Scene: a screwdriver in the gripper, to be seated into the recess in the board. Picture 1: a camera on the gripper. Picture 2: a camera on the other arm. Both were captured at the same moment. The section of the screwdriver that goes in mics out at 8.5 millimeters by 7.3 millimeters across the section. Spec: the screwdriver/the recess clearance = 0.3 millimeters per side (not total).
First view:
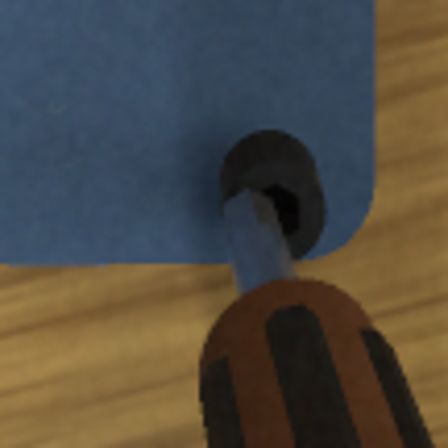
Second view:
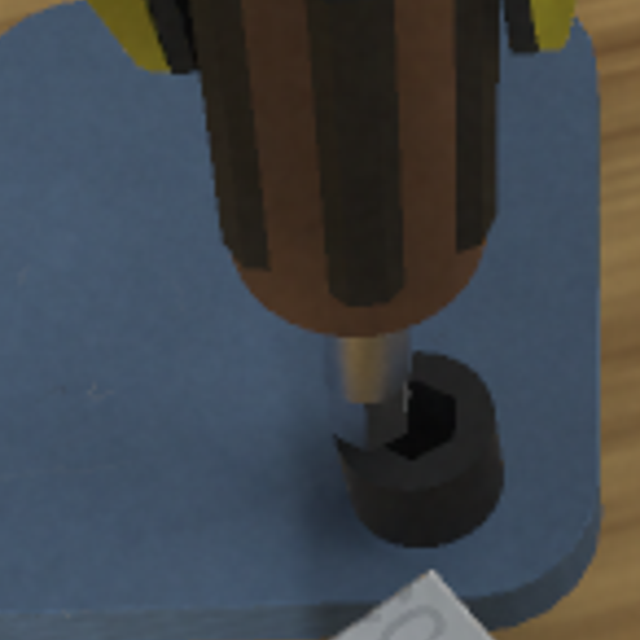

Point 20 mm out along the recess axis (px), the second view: [390, 302]
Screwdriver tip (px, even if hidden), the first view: [247, 214]
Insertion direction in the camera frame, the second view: [0.04, 0.60, 0.80]
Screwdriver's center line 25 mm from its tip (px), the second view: [361, 279]
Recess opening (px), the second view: [413, 419]
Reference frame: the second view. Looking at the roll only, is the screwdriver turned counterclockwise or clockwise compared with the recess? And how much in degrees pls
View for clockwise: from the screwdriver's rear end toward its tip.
0°
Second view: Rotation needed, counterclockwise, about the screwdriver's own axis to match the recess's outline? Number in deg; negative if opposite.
0
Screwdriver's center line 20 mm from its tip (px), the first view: [270, 296]
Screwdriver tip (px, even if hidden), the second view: [369, 415]
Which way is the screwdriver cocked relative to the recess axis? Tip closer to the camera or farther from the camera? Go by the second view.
Farther
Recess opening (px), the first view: [274, 213]
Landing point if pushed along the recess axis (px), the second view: [370, 418]
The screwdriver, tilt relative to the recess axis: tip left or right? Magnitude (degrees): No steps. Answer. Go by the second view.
4° left
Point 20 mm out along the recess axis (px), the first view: [287, 287]
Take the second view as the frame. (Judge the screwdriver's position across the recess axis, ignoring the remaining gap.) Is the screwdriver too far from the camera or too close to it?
Too far from the camera, by 1 mm.
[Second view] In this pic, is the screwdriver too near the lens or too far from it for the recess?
Too far
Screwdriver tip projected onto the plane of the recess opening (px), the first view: [246, 212]
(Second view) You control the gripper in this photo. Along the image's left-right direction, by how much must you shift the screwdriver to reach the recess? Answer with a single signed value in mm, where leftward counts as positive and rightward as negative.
-4 mm
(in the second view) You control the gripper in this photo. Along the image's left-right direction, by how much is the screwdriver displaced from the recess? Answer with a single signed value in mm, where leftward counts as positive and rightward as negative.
+4 mm
